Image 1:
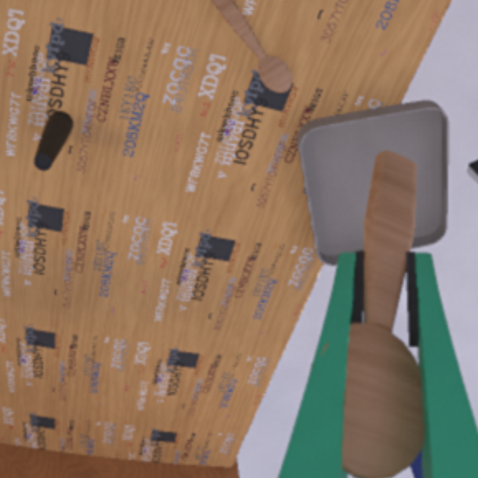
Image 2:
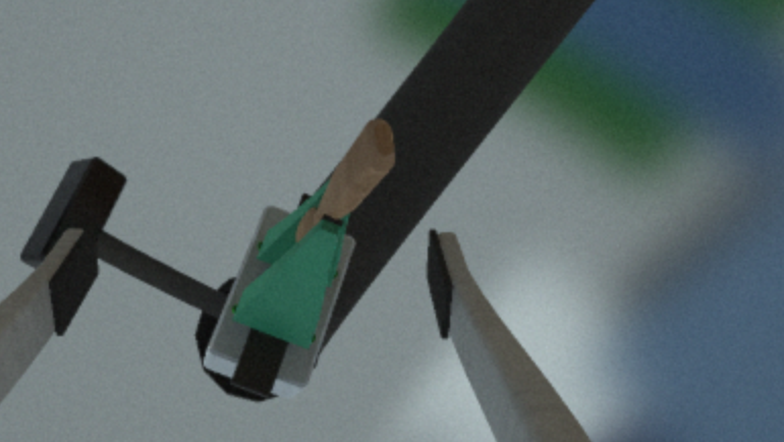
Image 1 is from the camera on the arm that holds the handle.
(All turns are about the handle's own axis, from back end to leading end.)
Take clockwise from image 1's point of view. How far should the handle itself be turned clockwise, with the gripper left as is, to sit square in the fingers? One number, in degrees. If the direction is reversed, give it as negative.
-24

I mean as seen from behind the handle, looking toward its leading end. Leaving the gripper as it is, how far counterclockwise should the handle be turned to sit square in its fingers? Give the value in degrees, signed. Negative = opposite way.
24

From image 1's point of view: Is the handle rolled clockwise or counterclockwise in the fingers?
Clockwise

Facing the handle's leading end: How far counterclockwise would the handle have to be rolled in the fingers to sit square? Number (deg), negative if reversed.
-24
